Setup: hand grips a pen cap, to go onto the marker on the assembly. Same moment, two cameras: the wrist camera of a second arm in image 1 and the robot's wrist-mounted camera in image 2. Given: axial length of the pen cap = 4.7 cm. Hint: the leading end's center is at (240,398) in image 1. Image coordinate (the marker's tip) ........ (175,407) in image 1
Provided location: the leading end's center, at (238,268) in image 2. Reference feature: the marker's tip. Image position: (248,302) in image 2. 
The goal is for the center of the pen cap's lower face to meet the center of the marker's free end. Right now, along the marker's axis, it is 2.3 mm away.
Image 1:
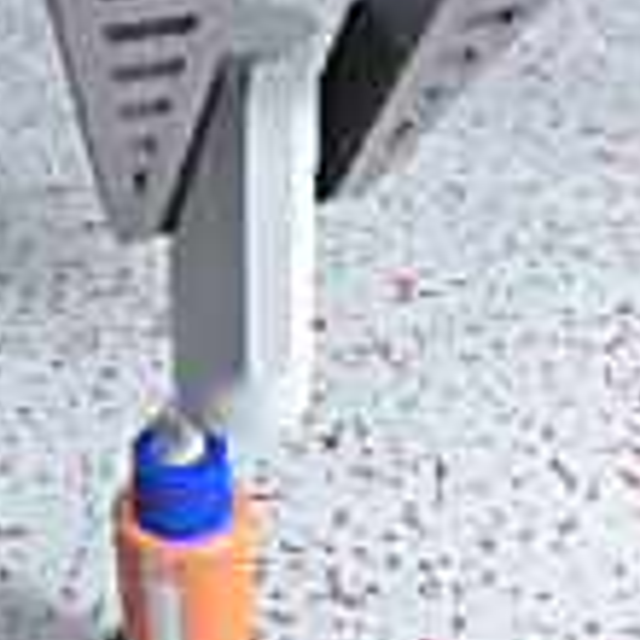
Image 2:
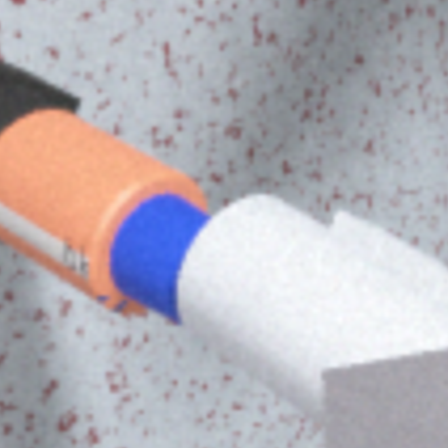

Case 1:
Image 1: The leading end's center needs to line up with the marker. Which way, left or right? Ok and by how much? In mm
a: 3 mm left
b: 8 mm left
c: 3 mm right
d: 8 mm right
b

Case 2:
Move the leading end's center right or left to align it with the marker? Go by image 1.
Left
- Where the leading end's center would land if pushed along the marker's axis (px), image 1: (240,414)
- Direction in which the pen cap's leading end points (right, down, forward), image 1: [0.00, 0.90, 0.43]

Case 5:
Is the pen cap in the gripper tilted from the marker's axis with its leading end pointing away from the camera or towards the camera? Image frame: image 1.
Towards

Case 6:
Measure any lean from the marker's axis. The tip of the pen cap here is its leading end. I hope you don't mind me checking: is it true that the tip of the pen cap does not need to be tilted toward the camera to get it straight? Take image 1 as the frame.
Yes
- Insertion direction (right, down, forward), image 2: [-0.76, -0.45, 0.47]
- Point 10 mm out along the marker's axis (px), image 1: (171,339)

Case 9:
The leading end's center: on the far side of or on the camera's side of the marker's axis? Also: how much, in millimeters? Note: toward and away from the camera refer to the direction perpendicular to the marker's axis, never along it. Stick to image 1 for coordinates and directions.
Camera's side, 2 mm

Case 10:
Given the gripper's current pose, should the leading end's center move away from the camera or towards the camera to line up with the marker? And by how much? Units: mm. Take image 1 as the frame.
Away, 2 mm
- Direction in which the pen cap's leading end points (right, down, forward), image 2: [-0.72, -0.48, 0.50]
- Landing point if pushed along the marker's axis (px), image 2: (222,259)

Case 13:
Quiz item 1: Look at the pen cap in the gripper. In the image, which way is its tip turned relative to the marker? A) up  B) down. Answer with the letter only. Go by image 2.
A

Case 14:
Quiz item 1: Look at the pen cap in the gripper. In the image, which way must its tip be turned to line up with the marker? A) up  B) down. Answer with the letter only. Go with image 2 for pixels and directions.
B
